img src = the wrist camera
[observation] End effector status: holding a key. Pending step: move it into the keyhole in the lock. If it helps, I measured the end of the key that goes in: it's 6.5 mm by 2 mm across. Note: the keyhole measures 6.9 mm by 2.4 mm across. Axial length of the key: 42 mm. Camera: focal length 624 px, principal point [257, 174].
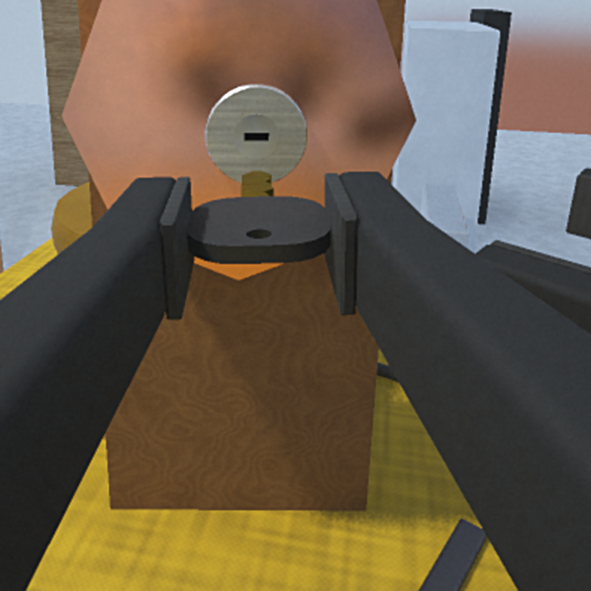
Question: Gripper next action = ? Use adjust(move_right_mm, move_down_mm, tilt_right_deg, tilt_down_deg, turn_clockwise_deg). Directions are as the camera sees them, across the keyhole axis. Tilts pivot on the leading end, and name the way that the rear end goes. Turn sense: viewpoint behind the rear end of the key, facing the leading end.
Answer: adjust(0.0, 0.1, 0, 0, 2)
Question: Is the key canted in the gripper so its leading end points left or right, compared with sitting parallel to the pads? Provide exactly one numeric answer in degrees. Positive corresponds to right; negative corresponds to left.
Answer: 0.0
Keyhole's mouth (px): [256, 136]
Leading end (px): [257, 175]
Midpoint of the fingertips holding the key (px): [258, 216]
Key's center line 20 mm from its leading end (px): [258, 206]
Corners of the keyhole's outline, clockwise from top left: [243, 132], [269, 132], [268, 141], [243, 141]
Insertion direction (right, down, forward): [-0.01, -0.28, 0.96]
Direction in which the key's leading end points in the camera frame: [-0.01, -0.28, 0.96]
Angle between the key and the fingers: 0.0°
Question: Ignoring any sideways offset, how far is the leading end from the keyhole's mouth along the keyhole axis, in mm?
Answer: Can't tell exactly when looking along the axis: roughly 22 to 40 mm. A look from the side would help.
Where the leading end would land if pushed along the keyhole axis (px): [256, 136]
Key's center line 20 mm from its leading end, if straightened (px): [258, 206]
